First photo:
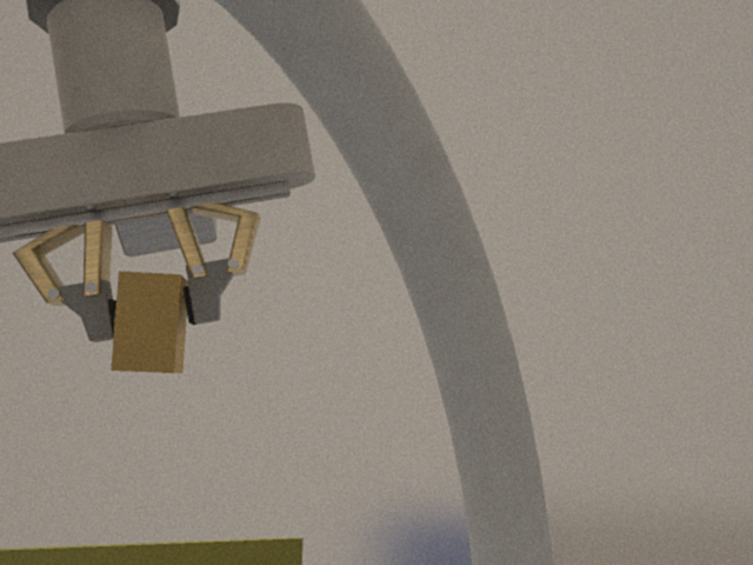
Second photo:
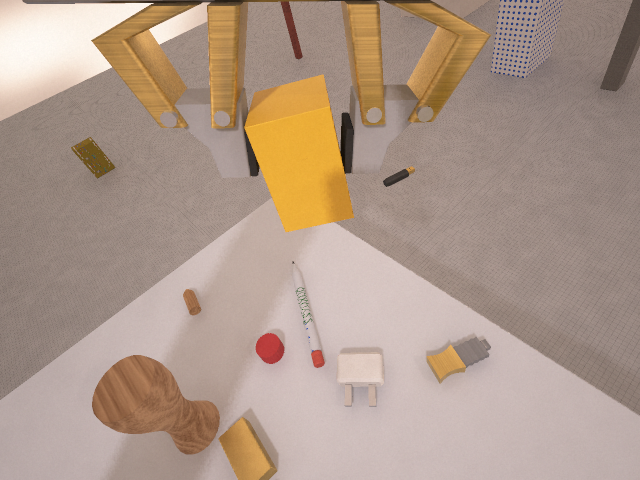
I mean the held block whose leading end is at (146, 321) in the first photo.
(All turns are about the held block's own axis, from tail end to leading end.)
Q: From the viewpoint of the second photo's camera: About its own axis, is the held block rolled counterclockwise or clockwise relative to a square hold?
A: counterclockwise
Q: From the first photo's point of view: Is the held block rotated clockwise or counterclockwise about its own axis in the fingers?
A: clockwise
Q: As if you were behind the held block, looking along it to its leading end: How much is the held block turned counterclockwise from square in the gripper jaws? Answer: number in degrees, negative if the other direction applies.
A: 13
